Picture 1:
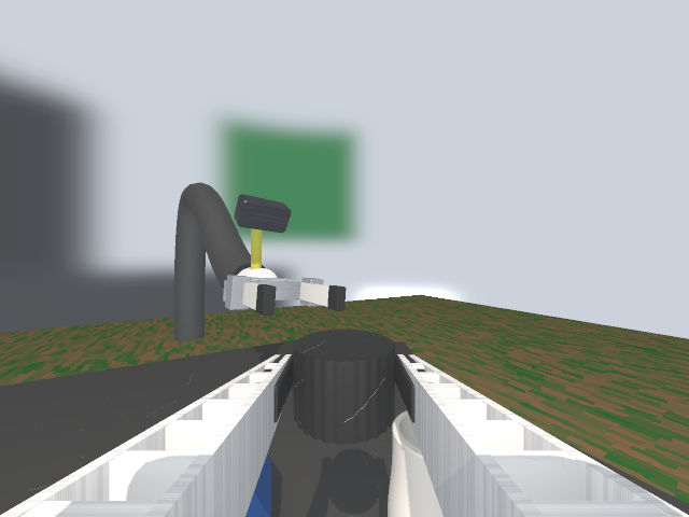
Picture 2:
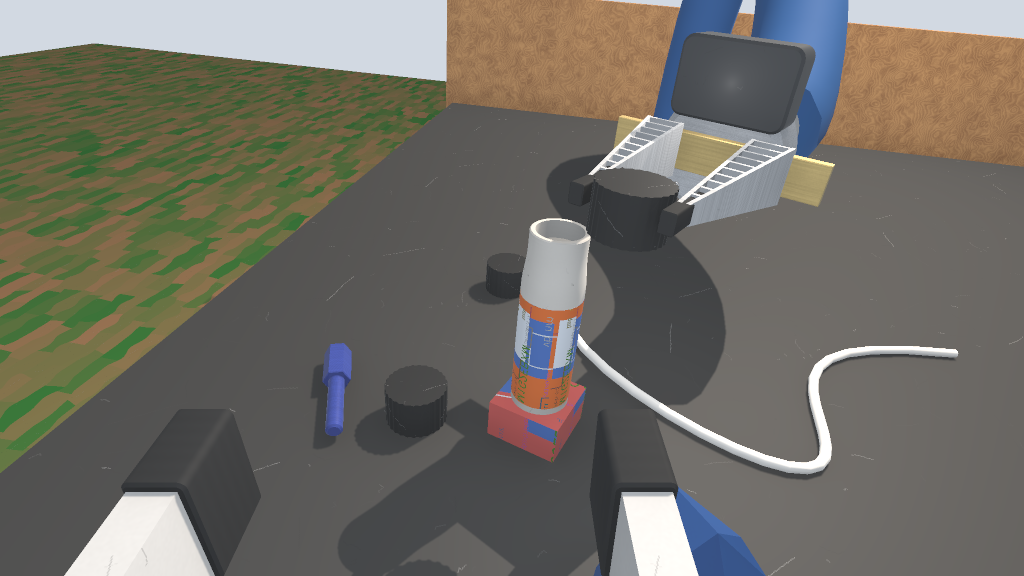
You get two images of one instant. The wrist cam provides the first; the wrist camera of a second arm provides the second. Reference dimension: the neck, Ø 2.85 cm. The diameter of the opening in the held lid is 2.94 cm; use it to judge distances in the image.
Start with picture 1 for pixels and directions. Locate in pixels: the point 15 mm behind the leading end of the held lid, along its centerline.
(344, 365)
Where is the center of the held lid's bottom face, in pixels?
(344, 409)
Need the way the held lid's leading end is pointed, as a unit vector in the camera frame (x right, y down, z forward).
[0.00, 1.00, 0.00]
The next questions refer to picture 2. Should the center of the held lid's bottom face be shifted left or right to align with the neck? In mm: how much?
28.8 mm left
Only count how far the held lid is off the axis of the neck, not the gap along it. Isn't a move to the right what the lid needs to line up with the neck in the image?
No
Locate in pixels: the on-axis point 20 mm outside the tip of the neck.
(565, 189)
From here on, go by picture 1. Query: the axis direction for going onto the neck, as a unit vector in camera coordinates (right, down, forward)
[0.00, 1.00, 0.00]
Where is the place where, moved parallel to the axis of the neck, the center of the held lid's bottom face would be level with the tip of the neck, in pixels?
(344, 433)
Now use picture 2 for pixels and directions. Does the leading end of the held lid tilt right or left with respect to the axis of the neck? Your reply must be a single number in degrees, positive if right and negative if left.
0
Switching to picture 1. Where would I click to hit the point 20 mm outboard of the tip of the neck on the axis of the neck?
(433, 373)
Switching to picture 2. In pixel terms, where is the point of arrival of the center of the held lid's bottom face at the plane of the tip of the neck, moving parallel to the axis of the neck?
(622, 251)
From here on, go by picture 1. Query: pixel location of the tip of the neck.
(433, 430)
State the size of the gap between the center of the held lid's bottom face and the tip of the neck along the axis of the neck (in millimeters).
8.6
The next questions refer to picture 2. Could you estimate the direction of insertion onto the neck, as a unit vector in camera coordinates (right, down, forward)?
[-0.07, 0.86, 0.51]
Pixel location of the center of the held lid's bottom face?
(626, 233)
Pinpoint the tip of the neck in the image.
(560, 230)
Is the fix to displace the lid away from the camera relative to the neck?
Yes
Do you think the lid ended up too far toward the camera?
Yes
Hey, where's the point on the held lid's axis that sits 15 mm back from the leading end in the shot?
(632, 200)
